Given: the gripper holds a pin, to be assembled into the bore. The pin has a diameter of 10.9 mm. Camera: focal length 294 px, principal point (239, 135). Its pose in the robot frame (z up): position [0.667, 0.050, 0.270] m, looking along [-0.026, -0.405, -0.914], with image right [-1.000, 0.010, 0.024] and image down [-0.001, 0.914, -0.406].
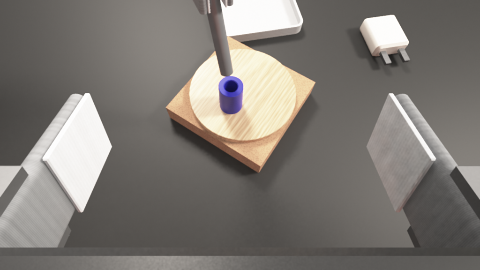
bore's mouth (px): (230, 86)
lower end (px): (227, 73)
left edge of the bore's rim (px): (224, 86)
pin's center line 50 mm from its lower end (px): (215, 14)
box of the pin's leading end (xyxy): [221, 70, 232, 76]
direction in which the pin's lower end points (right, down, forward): [0.14, 0.66, 0.74]
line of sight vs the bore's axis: 33°
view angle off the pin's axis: 55°
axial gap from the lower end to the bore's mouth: 12.6 mm
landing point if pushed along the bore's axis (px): (227, 82)
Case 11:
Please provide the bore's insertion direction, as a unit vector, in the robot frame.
[0.00, 0.00, -1.00]
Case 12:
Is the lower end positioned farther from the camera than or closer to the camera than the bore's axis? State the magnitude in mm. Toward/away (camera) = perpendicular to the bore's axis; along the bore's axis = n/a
farther, 3.9 mm
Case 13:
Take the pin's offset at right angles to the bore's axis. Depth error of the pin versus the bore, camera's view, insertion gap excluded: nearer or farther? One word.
farther
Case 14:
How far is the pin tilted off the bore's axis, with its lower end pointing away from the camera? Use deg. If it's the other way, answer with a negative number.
-18
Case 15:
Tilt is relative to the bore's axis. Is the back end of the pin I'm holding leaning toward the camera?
No.
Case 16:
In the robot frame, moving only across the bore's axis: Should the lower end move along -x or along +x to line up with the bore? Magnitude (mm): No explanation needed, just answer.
-x, 3.2 mm
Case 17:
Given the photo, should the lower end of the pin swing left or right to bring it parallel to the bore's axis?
left
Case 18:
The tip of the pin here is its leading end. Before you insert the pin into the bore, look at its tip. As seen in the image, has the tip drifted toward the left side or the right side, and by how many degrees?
The right side, 9 degrees
